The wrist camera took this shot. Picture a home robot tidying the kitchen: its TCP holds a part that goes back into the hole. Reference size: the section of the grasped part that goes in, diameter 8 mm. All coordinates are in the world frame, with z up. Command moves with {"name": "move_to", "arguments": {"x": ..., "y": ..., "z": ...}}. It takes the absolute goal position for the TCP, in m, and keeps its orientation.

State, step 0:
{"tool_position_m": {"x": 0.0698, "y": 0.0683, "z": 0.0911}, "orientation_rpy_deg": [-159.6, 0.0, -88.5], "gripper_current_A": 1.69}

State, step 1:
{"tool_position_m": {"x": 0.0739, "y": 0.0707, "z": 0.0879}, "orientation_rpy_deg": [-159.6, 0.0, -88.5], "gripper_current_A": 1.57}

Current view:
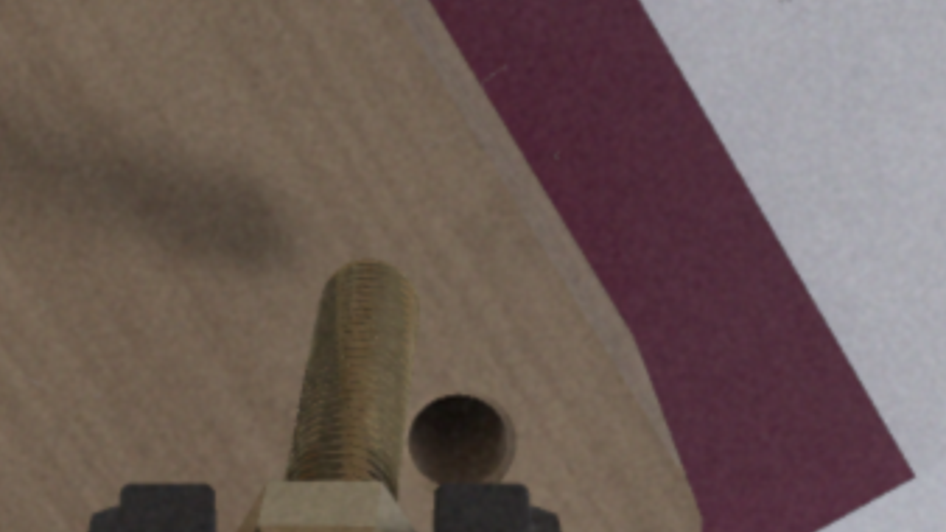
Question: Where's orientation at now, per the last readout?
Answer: [-159.6, 0.0, -88.5]
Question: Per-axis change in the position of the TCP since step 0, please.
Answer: {"x": 0.0041, "y": 0.0024, "z": -0.0032}
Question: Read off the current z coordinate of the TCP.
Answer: 0.0879
